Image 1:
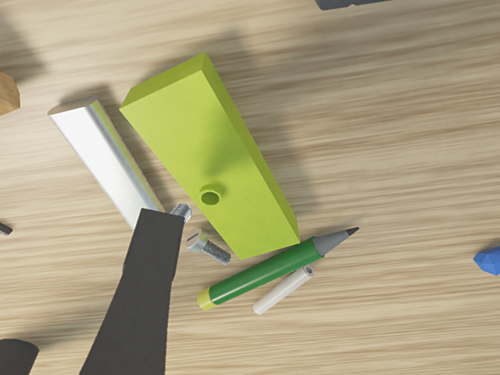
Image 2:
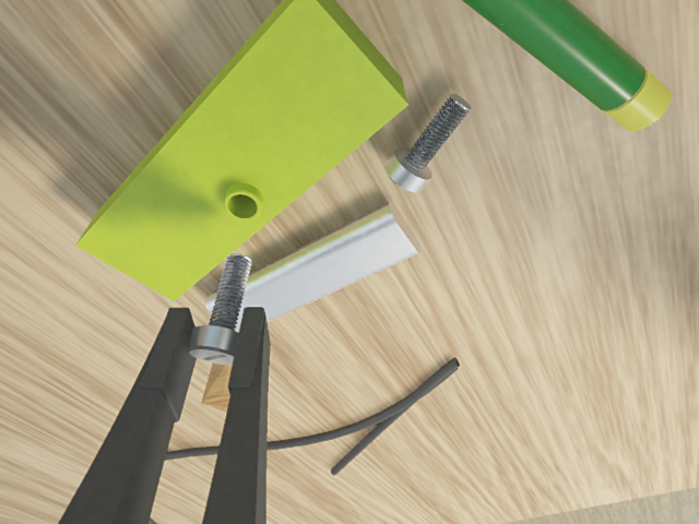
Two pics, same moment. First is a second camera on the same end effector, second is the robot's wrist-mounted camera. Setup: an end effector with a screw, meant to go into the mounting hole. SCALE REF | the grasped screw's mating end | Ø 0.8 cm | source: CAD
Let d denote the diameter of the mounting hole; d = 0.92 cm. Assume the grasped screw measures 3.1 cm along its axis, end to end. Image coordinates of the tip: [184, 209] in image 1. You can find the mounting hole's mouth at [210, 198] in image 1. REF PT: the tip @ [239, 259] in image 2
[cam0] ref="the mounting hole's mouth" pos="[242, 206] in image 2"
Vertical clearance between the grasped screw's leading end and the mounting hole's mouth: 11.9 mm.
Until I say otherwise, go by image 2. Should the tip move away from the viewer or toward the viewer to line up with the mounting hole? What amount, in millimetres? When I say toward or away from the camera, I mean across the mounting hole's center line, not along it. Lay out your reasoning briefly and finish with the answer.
Image 2: tip at [239, 259], mounting hole at [242, 206]
Image 1: tip at [184, 209], mounting hole at [210, 198]
Let g be the gap along the axis, d the offset away from image 2's camera, and s the offset to the right in image 2
s ≈ 3.0 mm
In image 2 it looks 15.8 mm out along the axis: 0.61 g + 0.8 d - 0.01 s = 15.8
In image 1 it looks 6.4 mm out along the axis: 0.7 g - 0.34 d + 0.63 s = 6.4
Solving: g = 11.7 mm, d = 10.9 mm
=> Toward, 10.9 mm
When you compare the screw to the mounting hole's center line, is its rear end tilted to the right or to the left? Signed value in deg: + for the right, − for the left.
-1
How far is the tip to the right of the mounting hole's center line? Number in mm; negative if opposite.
3.0
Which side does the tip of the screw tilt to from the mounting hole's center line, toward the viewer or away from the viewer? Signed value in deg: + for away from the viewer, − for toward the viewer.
-21
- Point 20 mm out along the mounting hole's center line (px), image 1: [206, 229]
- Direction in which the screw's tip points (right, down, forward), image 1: [0.27, -0.46, 0.85]
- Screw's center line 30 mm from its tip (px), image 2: [215, 353]
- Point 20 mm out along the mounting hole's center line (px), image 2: [231, 248]
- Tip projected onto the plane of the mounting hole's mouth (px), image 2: [245, 235]
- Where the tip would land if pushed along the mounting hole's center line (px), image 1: [188, 192]
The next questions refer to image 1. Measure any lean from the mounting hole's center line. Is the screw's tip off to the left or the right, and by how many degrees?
The right, 19°
